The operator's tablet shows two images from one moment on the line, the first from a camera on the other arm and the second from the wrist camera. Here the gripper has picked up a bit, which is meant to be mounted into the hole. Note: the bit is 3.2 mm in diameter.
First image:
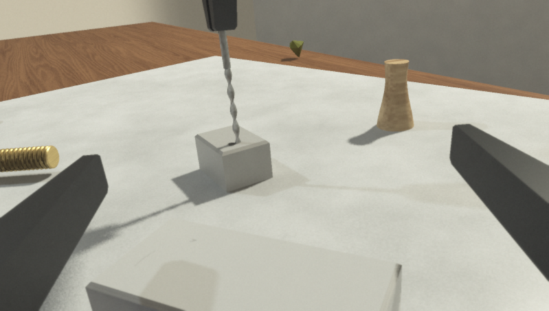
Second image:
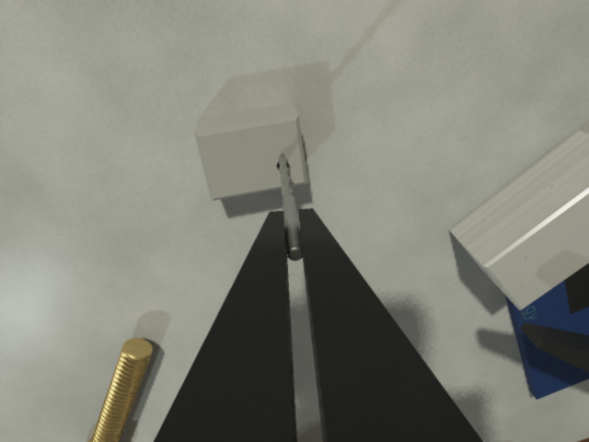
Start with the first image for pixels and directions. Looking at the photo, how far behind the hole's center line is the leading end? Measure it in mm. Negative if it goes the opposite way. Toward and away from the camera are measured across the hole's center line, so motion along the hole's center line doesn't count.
0.6

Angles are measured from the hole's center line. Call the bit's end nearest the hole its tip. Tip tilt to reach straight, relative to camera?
3.4° away from the camera.

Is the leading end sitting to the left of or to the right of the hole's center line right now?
right
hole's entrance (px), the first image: (231, 144)
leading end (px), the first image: (237, 142)
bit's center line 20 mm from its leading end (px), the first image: (231, 97)
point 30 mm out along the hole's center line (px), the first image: (223, 76)
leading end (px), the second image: (283, 157)
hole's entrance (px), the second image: (282, 165)
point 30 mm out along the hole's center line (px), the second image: (294, 204)
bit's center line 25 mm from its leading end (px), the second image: (287, 188)
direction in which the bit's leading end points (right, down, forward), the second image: [-0.06, -0.45, 0.89]
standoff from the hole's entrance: 0.2 mm
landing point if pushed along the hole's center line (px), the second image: (283, 157)
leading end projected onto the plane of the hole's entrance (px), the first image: (238, 142)

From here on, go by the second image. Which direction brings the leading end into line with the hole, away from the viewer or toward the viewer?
away
